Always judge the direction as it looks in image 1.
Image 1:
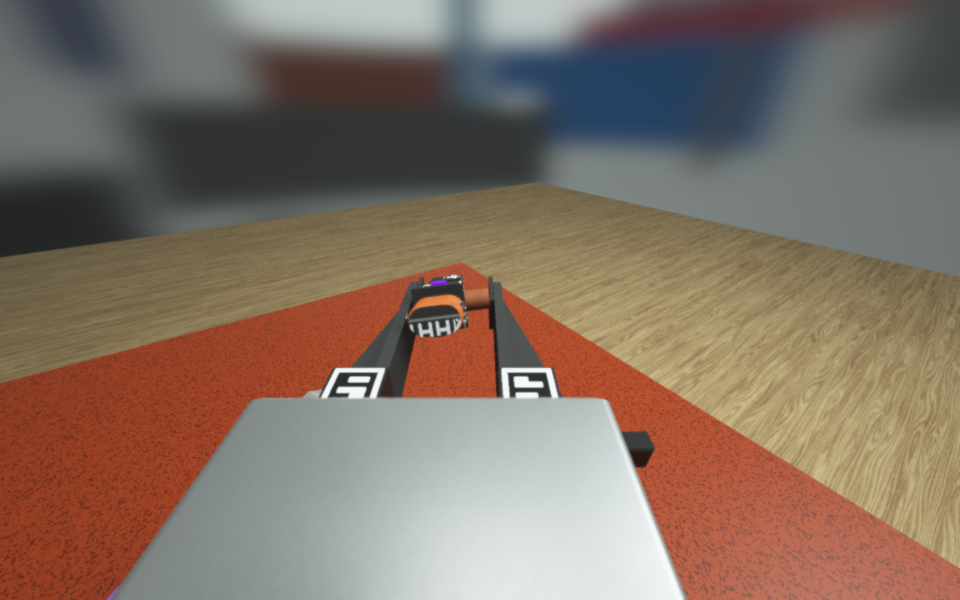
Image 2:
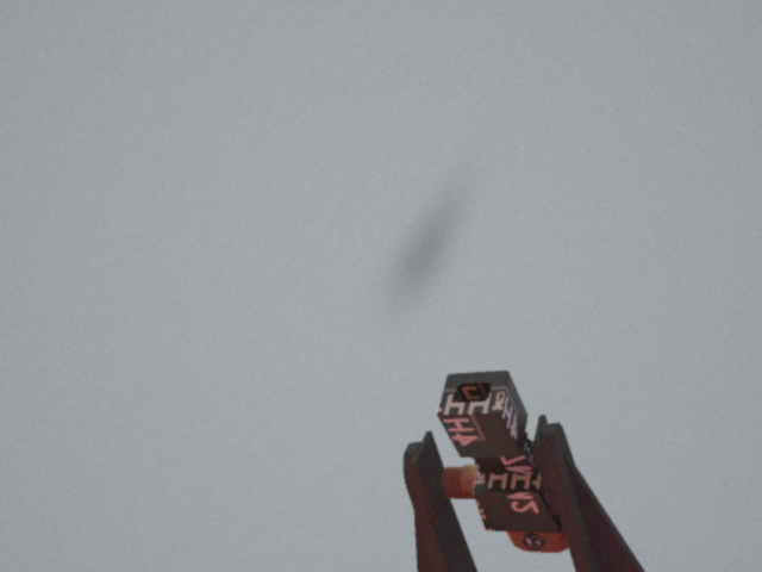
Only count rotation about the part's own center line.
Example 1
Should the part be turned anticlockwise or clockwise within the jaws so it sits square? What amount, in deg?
6.9° clockwise
